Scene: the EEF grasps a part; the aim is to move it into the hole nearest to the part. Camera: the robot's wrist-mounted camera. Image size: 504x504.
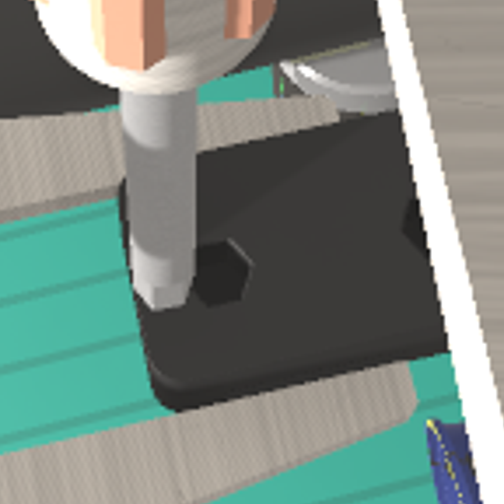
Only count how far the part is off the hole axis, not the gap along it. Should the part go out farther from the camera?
Yes

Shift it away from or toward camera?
Away

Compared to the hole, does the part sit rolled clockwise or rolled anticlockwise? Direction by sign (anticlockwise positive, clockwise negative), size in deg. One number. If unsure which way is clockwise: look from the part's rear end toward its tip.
-1

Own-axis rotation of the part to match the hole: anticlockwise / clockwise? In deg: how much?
Anticlockwise, 1 deg

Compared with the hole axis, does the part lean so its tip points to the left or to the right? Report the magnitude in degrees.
0 deg

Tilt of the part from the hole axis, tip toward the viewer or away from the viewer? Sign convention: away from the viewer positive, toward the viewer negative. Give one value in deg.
-1

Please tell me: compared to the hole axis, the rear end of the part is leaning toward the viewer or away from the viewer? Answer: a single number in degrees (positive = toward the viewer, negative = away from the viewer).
-1

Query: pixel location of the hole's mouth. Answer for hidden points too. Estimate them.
[218, 271]

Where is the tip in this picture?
[163, 282]

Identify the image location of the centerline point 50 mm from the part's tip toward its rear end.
[159, 122]

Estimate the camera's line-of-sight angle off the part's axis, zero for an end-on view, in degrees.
17 deg

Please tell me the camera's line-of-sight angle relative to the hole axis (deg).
16 deg

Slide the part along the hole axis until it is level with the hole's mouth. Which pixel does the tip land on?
[164, 292]

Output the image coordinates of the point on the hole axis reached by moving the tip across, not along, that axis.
[218, 261]

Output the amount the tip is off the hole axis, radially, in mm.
7.1 mm
